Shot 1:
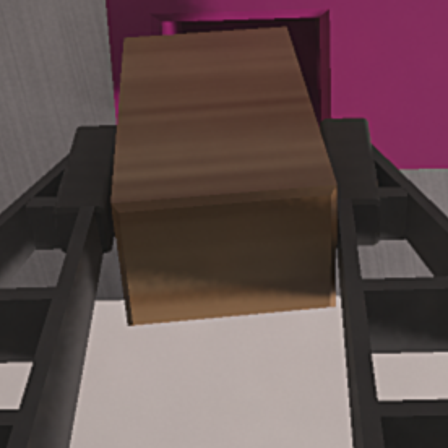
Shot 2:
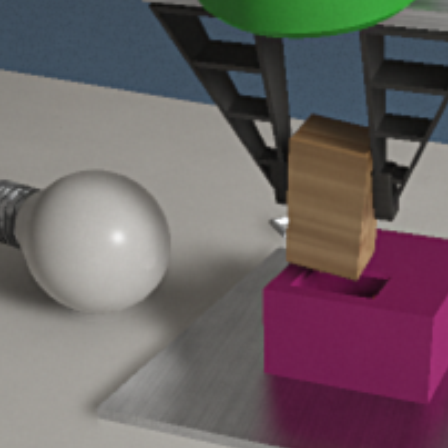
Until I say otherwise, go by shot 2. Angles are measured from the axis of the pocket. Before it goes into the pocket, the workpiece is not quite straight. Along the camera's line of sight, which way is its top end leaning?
Toward the camera
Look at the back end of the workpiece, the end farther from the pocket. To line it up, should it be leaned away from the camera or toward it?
Away
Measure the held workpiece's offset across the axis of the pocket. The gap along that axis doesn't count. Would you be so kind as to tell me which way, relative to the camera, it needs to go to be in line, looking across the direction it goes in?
Toward the camera
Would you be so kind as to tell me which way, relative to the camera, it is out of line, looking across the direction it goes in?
Away from the camera
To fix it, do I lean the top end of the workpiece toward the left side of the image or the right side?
Left side
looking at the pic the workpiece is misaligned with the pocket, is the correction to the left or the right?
to the right
